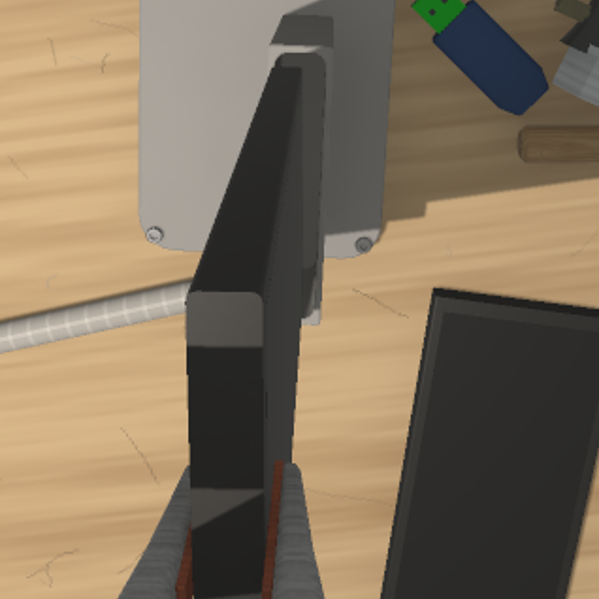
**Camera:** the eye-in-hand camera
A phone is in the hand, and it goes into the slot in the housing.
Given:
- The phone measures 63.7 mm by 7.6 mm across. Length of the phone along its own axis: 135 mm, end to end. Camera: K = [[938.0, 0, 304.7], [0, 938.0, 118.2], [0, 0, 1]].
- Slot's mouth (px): [295, 190]
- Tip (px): [286, 194]
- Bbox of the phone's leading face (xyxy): [270, 66, 302, 315]
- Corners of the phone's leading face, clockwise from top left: [270, 66], [302, 66], [302, 315], [272, 315]
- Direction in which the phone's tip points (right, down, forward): [0.03, -0.22, 0.98]
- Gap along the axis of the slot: 1.9 mm
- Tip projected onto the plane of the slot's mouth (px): [287, 192]
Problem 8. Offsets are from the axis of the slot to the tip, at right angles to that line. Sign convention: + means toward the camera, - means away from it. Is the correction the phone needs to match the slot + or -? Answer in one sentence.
The correction is +.
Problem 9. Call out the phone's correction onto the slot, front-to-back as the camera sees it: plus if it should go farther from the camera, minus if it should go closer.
-0.9 mm
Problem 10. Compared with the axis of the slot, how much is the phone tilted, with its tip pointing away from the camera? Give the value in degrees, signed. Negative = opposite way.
0.0
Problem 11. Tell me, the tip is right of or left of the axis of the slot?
Left
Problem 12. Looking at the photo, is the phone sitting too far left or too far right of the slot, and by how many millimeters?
Too far left, 1.9 mm
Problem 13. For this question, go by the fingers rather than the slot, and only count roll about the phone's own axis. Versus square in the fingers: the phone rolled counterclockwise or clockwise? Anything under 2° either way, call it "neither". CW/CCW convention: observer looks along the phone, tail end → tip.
neither
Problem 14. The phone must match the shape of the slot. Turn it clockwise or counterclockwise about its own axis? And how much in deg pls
2.3° clockwise
